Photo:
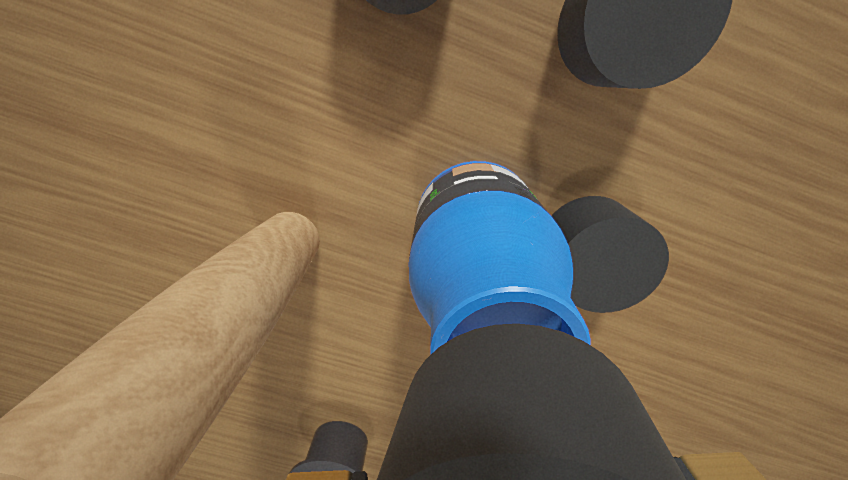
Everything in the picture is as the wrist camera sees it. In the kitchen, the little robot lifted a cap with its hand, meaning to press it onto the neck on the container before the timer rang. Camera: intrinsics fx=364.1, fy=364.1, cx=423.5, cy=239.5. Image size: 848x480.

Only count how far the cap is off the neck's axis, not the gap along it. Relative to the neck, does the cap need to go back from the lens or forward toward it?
Back from the lens, 1 mm.
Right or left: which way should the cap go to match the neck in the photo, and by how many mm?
Right, 2 mm
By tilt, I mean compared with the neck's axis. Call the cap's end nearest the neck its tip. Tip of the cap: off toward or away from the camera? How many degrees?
Away, 11°
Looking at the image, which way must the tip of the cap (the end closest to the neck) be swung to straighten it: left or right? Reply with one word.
left
